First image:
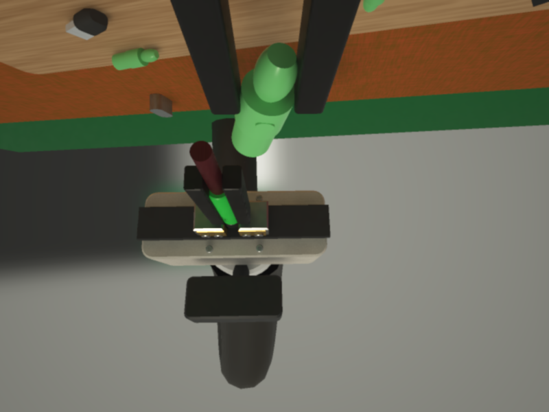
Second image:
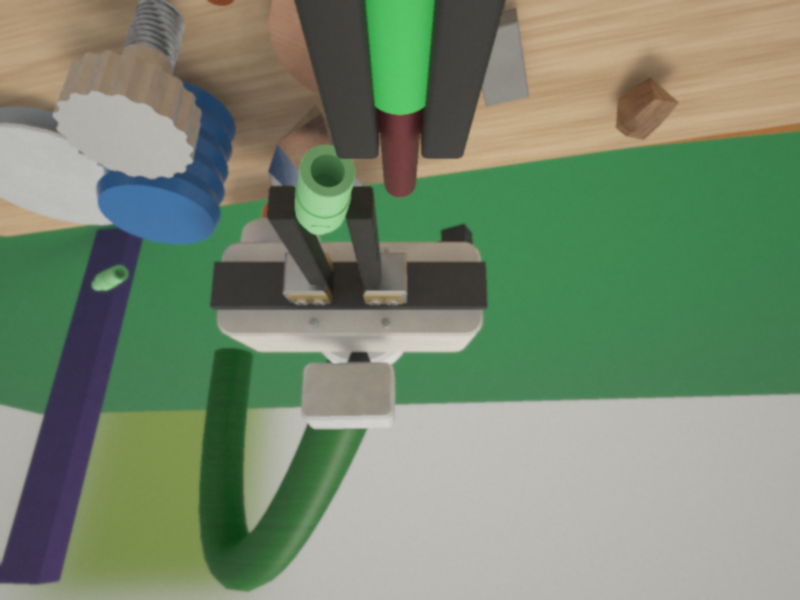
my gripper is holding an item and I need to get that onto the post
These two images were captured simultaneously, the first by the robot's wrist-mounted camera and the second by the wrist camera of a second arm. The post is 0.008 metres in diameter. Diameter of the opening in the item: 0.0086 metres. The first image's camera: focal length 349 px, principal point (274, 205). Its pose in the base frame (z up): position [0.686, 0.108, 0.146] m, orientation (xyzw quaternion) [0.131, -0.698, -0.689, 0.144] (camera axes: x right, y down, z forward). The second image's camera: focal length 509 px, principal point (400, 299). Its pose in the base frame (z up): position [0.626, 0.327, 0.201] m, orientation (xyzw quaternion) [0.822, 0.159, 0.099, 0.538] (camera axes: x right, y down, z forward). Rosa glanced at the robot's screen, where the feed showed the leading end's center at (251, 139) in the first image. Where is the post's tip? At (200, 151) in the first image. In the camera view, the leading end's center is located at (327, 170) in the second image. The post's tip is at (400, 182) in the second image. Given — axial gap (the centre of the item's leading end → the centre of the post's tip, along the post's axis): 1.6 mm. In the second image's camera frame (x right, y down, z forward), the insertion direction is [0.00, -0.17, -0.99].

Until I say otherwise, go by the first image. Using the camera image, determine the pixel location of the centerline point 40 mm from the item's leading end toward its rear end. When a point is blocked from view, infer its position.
(277, 66)

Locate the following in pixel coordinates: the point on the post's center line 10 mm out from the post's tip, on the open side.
(194, 138)

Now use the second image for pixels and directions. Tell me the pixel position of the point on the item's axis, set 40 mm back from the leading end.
(318, 219)

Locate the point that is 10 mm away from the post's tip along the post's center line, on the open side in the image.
(400, 197)

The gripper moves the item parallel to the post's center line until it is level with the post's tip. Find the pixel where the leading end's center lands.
(326, 168)

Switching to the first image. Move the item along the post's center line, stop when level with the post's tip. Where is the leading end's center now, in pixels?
(251, 140)

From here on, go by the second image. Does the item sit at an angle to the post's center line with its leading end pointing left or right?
right

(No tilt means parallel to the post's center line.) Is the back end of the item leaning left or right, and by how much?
Left, 12°

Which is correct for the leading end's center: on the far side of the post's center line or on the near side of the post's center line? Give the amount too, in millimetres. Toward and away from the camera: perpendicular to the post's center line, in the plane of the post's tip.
far side, 6.7 mm

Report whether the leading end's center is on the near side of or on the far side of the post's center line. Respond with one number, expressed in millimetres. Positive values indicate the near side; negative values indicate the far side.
-6.7

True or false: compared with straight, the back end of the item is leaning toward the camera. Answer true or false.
false

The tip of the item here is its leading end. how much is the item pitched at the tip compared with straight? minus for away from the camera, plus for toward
+3°
